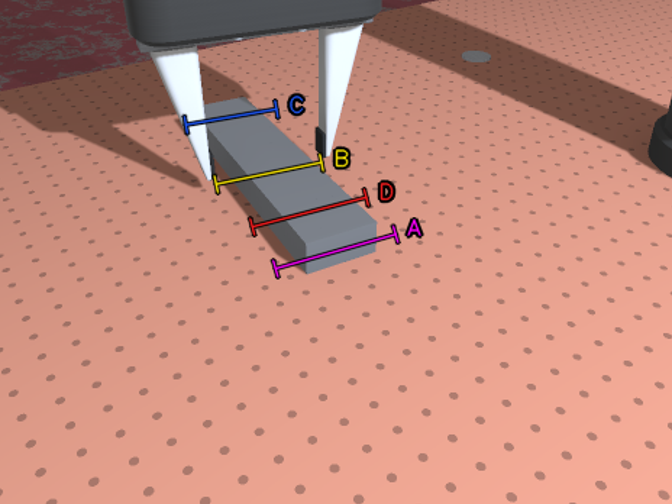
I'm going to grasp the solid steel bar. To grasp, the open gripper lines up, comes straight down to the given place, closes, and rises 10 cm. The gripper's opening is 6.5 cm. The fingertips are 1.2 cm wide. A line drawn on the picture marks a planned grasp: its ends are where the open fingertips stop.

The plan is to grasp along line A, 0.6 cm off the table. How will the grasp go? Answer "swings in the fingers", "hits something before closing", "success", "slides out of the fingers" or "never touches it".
swings in the fingers
